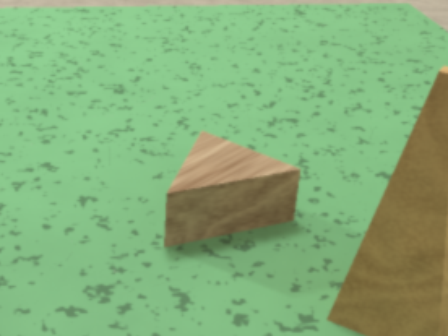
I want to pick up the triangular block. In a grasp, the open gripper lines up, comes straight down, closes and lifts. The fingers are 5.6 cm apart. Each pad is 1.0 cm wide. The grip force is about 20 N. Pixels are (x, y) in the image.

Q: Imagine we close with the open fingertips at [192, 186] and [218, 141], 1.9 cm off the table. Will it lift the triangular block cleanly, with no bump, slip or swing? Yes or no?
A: No
